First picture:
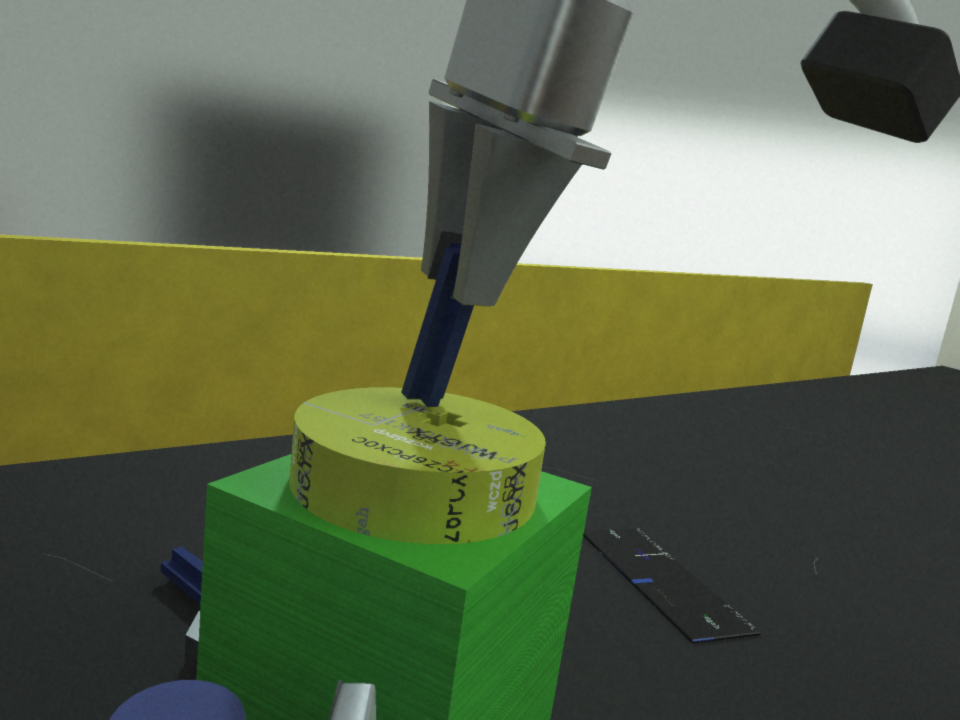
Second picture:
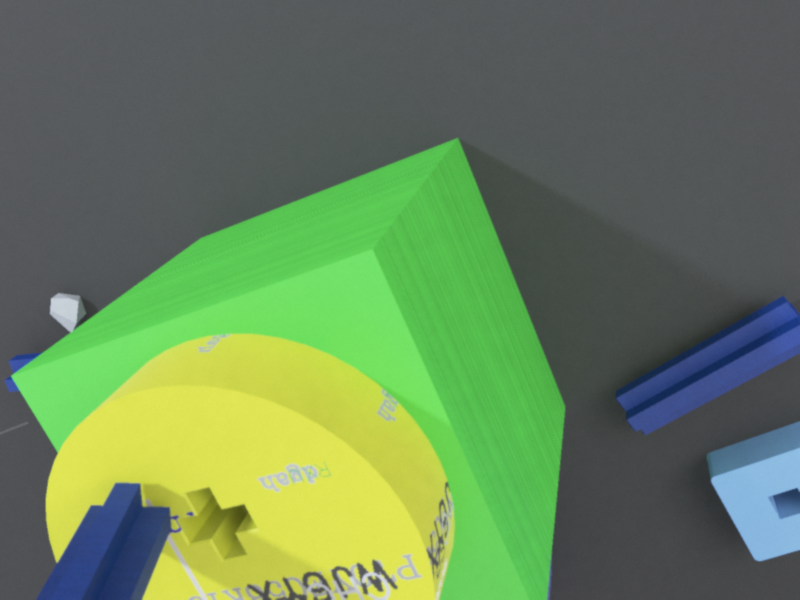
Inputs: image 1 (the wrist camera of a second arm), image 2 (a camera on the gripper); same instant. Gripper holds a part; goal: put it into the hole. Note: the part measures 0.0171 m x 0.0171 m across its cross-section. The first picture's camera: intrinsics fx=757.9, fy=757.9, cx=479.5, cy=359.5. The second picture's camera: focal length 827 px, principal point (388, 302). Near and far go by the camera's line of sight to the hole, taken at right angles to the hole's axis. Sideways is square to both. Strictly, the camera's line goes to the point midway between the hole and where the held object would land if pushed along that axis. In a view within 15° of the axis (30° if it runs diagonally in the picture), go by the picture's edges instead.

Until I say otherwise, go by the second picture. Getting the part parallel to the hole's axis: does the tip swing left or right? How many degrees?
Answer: right, 10°

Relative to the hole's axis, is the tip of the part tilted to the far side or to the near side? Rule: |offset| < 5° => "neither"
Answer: far side

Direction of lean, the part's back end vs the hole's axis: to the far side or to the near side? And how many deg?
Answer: near side, 10°

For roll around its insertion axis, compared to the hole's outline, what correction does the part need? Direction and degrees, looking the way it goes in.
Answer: Counterclockwise 25°

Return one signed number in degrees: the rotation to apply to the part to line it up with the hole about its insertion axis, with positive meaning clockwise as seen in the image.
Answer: -25

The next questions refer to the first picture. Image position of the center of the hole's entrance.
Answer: (442, 418)

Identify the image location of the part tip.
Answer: (422, 396)

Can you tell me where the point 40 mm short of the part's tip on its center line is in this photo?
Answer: (451, 305)

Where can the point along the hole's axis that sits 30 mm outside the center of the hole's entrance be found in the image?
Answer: (452, 342)

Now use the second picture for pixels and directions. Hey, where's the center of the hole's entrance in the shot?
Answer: (215, 525)

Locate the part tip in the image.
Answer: (132, 515)

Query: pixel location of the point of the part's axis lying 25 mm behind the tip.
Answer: (93, 593)

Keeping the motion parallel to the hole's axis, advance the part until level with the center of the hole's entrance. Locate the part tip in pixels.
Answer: (139, 506)

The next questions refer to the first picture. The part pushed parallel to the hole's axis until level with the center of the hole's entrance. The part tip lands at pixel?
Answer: (421, 404)

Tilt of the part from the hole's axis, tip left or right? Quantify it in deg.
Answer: left, 10°

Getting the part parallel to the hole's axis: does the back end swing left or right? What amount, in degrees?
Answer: left, 10°
